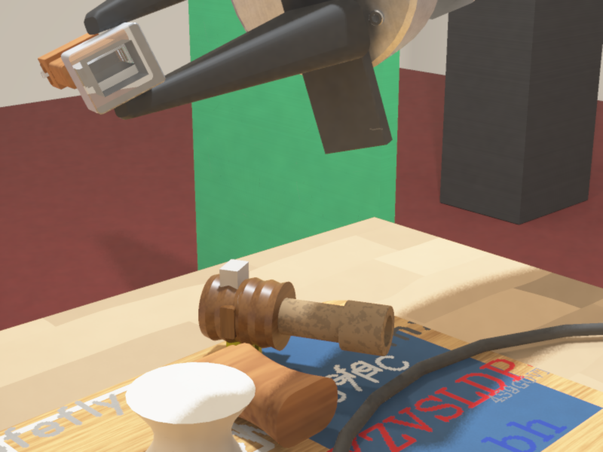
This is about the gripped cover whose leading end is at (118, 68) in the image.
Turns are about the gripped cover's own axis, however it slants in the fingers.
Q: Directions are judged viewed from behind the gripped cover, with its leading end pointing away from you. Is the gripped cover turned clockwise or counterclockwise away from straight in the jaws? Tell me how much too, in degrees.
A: 8.7° clockwise

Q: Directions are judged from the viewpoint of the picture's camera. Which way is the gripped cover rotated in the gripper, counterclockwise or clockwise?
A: Counterclockwise

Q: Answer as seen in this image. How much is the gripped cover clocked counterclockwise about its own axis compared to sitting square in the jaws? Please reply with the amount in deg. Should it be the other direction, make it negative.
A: 8.7

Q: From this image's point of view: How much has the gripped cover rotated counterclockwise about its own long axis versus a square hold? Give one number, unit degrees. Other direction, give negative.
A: 8.7
